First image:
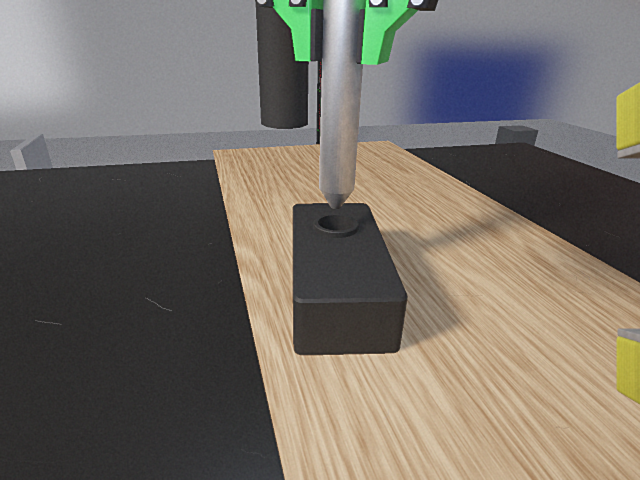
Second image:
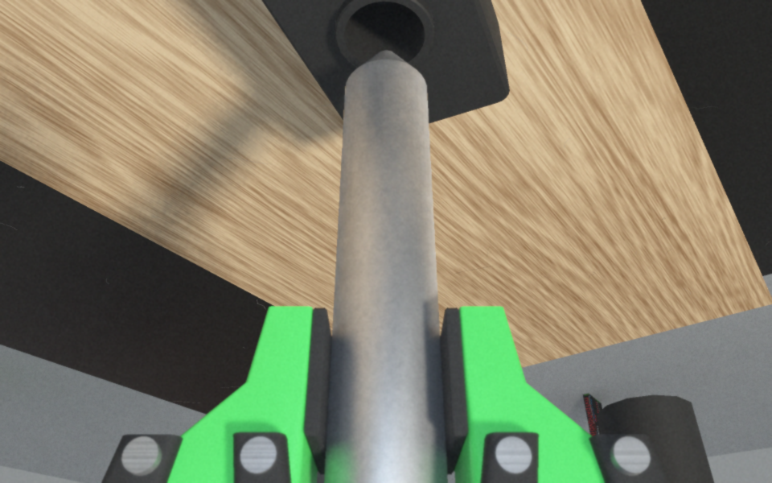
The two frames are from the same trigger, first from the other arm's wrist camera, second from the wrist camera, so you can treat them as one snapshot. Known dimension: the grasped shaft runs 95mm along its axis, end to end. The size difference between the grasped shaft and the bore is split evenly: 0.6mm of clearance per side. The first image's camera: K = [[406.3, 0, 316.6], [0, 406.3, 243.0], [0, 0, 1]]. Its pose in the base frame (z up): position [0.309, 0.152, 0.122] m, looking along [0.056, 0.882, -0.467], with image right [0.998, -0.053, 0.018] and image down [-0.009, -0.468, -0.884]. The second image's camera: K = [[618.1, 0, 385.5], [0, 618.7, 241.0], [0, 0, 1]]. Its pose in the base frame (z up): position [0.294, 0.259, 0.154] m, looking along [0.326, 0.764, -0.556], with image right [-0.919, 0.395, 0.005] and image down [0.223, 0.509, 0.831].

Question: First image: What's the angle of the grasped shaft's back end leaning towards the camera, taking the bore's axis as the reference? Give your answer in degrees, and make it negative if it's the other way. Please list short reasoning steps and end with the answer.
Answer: If it were straight, the grasped shaft would be seen about 67° from end-on
It's seen about 67° from end-on
Its back end leans 67 - 67 = 0°
Answer: 0
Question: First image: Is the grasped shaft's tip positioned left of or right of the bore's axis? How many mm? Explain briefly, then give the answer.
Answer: Leading end at (335,207), bore at (336,222)
Gap along the axis ≈ 9.0 mm
Pushed straight in, it lands at (335,223)
Its miss has a component of 1.0 px left
Scale that way ≈ 1.89 px/mm
Offset = 1.0 / 1.89 = 0.5 mm
Answer: left, 0.5 mm
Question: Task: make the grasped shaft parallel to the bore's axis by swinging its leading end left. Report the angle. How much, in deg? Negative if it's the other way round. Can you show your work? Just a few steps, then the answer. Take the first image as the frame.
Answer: Leading end at (335,207)
50 mm back along its center line: (340,106)
If it were straight, that would be at (340,106)
The difference has a component of 0.5 px right
At about 2.17 px/mm, that's 0.5 / 2.17 = 0.2 mm
Its back end leans asin(0.2 / 50) = 0° that way
Answer: 0
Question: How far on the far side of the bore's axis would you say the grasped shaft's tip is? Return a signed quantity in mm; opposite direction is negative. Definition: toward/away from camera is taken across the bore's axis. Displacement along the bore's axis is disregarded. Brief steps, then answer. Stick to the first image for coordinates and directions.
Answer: The first image: leading end at (335,207), bore at (336,222)
The second image: leading end at (386,59), bore at (384,36)
Let g be the gap along the axis, d the offset away from the first image's camera, and s the offset to the right in the first image
s ≈ -0.5 mm
In the first image it looks 7.9 mm out along the axis: 0.91 g + 0.42 d = 7.9
In the second image it looks 4.9 mm out along the axis: 0.61 g + 0.76 d + 0.23 s = 4.9
Solving: g = 9.0 mm, d = -0.6 mm
Answer: -0.6
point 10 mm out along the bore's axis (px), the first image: (336,205)
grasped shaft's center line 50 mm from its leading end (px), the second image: (386,240)
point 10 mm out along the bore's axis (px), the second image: (384,64)
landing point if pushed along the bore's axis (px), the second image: (385,34)
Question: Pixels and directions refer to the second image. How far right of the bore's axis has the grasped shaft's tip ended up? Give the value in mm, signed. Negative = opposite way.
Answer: 0.3
